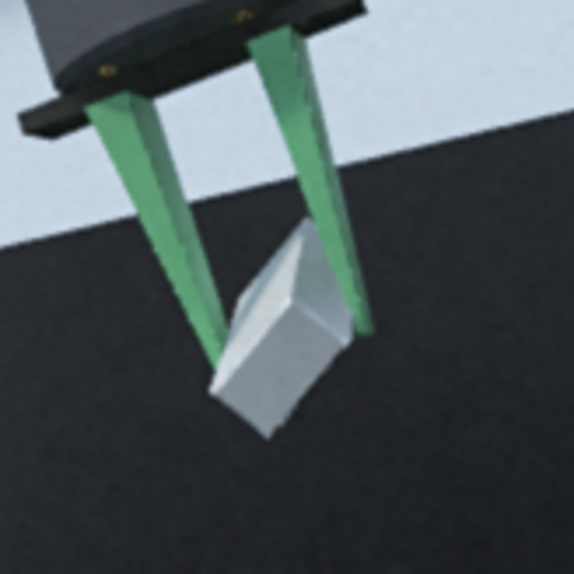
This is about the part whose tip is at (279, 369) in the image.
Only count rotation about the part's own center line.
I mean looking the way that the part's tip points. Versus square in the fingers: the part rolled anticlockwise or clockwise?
Clockwise
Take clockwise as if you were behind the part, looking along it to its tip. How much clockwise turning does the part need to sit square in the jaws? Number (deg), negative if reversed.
-29.0
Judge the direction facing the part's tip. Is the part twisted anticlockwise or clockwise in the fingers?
Anticlockwise
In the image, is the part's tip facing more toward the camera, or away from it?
Toward
